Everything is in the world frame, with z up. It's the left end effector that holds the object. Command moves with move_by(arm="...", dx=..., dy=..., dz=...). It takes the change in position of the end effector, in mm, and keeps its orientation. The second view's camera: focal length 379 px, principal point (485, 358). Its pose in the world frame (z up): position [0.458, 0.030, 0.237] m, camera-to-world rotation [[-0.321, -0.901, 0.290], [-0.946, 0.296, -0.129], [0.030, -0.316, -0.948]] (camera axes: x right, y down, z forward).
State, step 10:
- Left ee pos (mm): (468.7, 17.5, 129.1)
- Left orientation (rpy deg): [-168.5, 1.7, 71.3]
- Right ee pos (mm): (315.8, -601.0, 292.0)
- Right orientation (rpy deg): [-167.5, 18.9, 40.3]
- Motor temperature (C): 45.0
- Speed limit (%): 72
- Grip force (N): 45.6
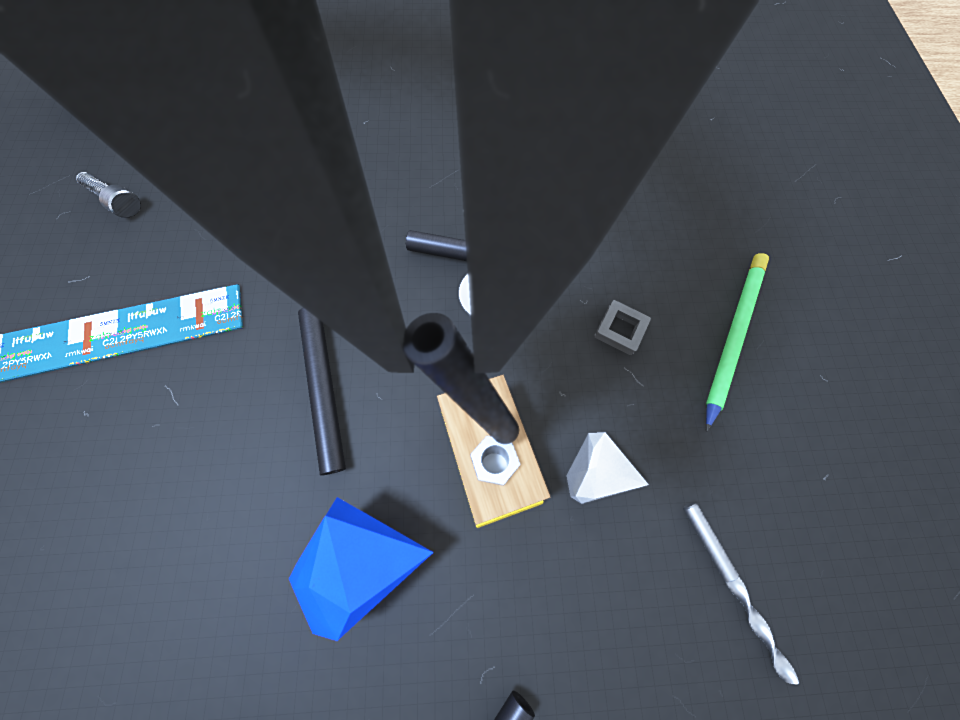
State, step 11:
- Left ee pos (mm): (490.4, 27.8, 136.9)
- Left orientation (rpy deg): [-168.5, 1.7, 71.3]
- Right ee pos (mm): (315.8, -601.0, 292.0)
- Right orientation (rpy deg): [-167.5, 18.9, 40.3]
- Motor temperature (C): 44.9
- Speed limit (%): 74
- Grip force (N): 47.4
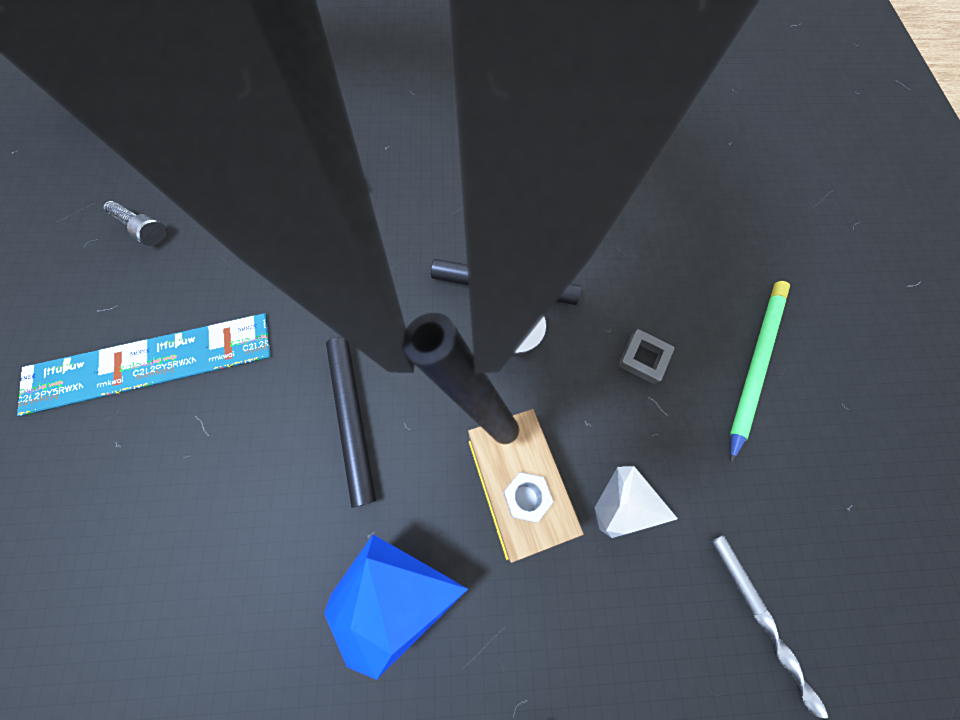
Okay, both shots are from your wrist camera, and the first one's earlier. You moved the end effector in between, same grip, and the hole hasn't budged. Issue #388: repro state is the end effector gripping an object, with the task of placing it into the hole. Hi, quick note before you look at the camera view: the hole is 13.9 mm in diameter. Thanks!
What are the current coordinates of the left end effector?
(490.4, 27.8, 136.9)
